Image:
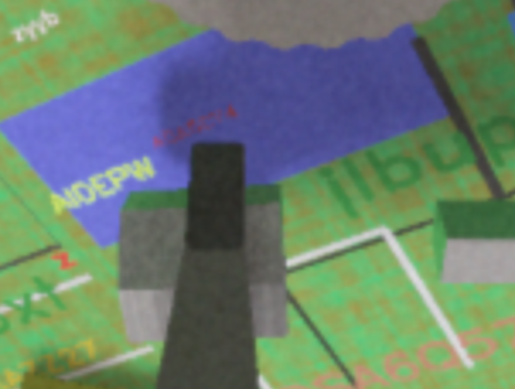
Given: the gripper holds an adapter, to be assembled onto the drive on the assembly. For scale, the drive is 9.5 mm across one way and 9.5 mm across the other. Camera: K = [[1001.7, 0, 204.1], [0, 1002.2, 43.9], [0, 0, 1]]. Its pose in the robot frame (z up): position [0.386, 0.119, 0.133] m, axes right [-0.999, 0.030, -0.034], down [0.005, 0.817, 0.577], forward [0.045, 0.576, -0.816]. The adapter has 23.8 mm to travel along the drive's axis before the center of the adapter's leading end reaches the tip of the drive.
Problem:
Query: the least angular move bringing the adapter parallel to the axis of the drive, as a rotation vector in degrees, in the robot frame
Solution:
[0, 0, -4]

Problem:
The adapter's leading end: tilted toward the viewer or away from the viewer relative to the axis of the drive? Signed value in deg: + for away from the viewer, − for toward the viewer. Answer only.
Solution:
-2

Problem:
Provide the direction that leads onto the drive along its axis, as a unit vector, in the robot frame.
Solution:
[-1.00, 0.00, 0.00]

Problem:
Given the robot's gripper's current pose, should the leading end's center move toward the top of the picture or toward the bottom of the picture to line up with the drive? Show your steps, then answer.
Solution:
Leading end at (285, 257), drive at (438, 240)
Gap along the axis ≈ 23.8 mm
Pushed straight on, it lands at (442, 258)
Its miss has a component of 17.7 px toward the bottom of the picture
Scale that way ≈ 6.68 px/mm
Offset = 17.7 / 6.68 = 2.6 mm
Final answer: Up

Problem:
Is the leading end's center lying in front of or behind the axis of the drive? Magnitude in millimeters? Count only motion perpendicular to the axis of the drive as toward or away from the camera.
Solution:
Hard to tell from this view: probably between 5.0 mm in front and 8.0 mm behind. A closer look or another angle would help.

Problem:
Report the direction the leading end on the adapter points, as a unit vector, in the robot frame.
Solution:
[-1.00, -0.06, -0.01]

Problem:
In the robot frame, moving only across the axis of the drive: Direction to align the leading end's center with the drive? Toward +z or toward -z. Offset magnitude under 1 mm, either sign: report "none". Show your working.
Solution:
Move toward the bottom of the picture ≈ -2.6 mm, along [0.00, 0.69, 0.73]
Move away from the viewer ≈ 2.7 mm, along [0.00, 0.73, -0.69]
z: -2.6 × 0.73 + 2.7 × -0.69 = -3.8 mm
Final answer: -z

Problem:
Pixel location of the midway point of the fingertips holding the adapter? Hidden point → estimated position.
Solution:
(220, 226)

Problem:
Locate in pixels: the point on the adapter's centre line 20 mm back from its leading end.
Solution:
(155, 263)

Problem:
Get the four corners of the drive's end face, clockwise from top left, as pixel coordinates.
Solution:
(437, 196), (447, 241), (440, 285), (430, 239)

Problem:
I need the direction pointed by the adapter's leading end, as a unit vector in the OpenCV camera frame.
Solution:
[1.00, -0.06, -0.08]

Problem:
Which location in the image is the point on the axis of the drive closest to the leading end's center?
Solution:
(284, 240)

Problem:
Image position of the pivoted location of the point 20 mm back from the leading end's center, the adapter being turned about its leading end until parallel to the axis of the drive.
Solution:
(154, 257)
